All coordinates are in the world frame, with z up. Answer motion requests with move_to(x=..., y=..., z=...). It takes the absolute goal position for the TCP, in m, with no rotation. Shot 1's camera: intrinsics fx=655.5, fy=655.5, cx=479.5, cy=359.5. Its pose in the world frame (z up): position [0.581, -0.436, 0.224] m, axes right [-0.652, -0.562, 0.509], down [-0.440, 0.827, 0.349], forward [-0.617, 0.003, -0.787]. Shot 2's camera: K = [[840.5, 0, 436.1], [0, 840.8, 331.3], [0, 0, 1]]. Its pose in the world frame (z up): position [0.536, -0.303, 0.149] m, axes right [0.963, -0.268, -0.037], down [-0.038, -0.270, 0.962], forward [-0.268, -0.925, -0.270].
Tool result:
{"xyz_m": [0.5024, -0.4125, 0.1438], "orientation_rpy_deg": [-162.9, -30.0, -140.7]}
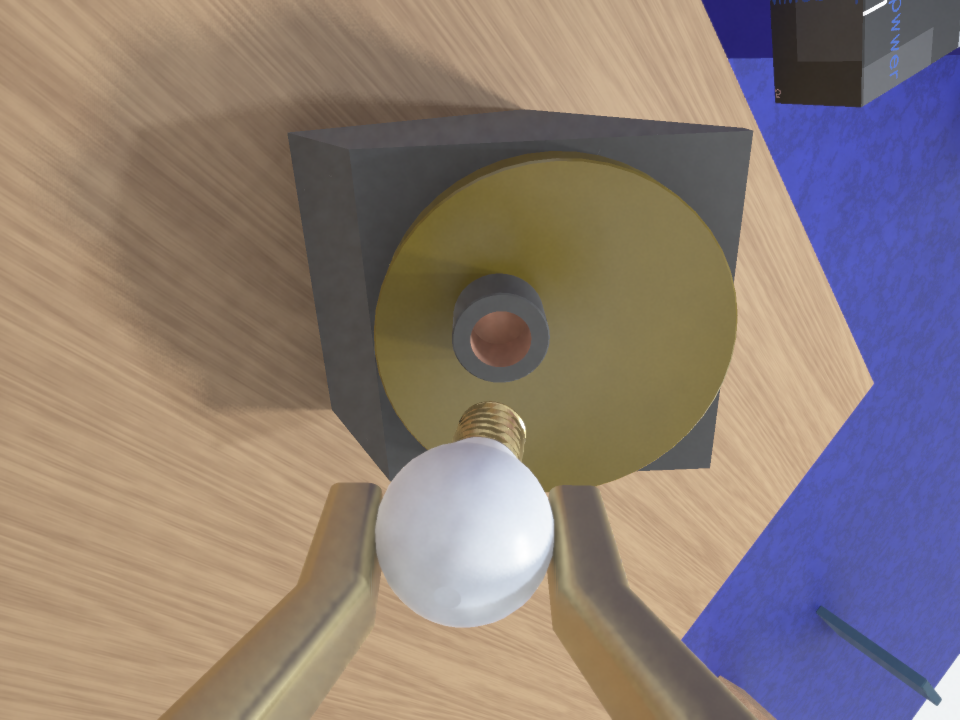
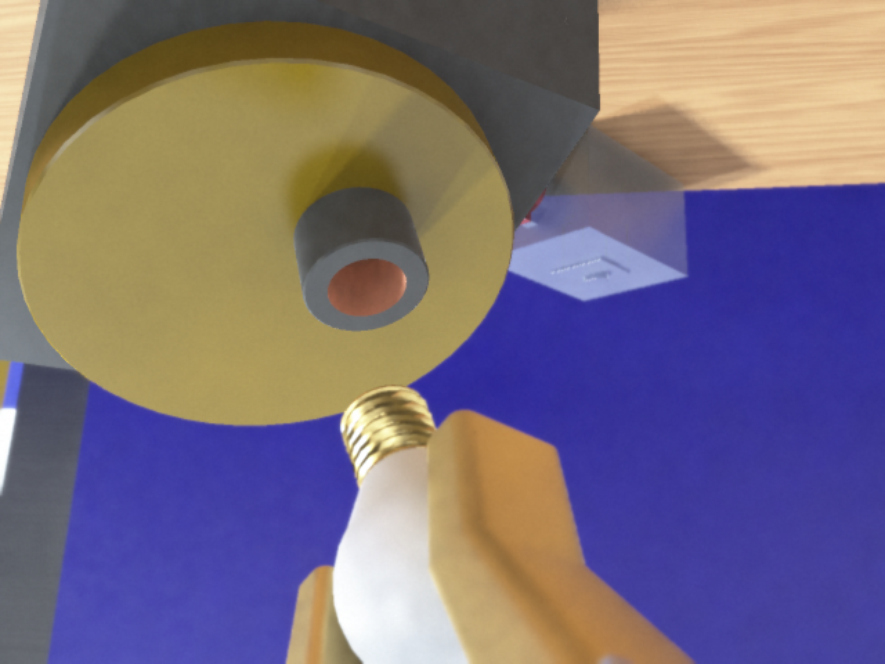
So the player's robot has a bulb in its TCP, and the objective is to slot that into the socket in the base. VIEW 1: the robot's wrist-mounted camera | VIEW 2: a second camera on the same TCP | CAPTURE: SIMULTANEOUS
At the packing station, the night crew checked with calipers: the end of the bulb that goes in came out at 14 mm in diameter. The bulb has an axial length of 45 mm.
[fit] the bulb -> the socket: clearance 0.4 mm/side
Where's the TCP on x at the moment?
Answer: 0.5024 m
